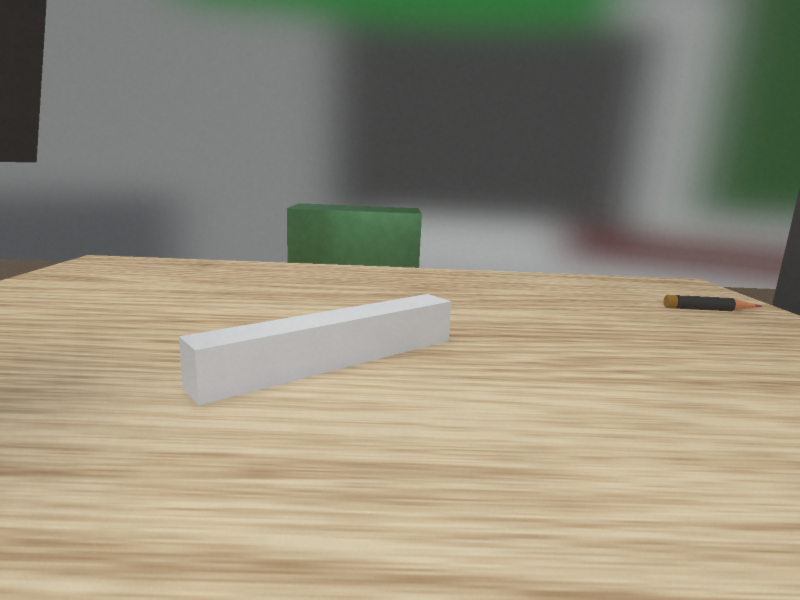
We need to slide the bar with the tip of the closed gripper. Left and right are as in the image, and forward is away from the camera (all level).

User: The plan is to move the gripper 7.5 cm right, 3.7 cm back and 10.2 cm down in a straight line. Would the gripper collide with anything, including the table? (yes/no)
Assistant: no
